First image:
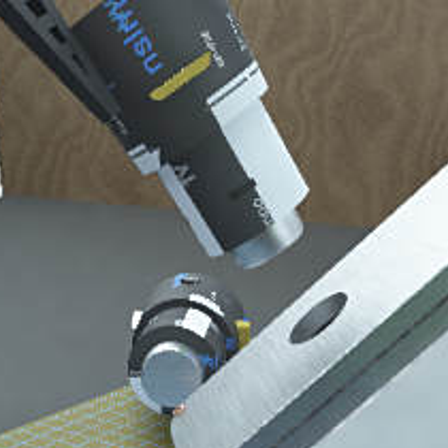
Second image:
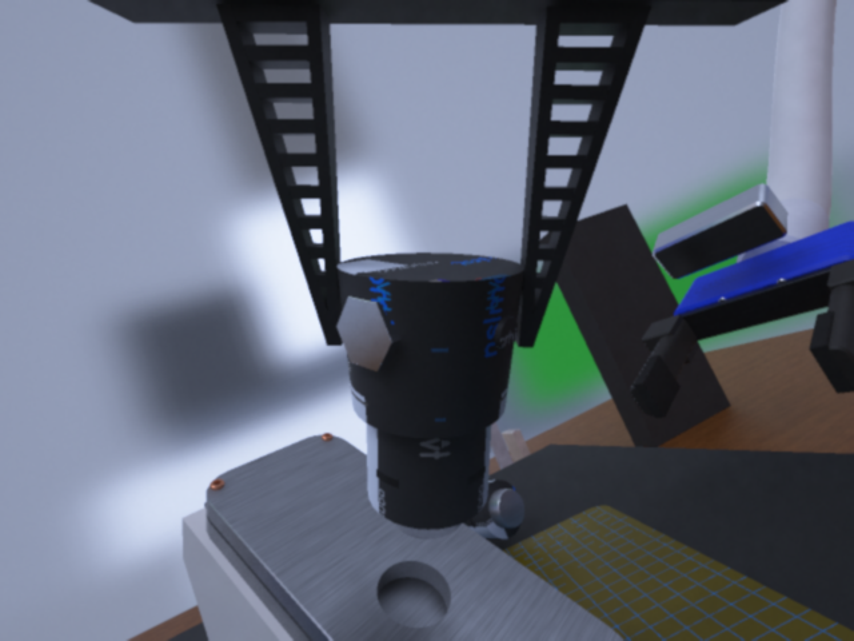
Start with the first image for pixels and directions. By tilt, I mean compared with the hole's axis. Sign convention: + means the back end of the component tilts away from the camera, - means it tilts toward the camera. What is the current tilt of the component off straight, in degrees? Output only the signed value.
+3

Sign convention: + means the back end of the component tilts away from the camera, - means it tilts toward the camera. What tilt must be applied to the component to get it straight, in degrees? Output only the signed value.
-3

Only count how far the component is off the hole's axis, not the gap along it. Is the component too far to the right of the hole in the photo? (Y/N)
Y

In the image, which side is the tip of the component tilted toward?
Left

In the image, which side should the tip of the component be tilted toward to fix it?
Right

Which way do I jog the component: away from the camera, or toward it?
away
